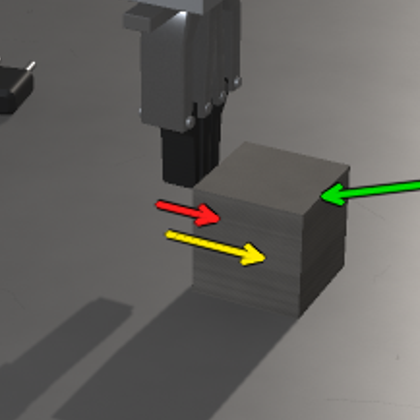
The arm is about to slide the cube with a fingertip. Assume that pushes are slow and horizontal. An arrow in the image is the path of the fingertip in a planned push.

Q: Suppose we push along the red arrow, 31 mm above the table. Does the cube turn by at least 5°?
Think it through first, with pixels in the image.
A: The push goes from (159, 204) to (215, 218).
In the image, it goes mostly right.
The center of mass is at (270, 228). Projected to the push's height, it's at (271, 211).
The push's line passes below the center of mass.
Pushing right, below the center of mass, turns it counterclockwise.
Answer: Yes
